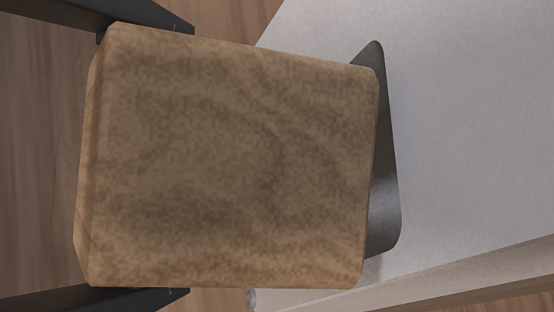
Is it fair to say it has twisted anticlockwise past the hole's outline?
No

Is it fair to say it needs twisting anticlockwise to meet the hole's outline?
Yes

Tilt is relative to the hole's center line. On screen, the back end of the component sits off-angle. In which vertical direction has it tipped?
Up

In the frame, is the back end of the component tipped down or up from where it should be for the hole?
up

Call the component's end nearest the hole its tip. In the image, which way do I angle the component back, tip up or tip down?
Tip up
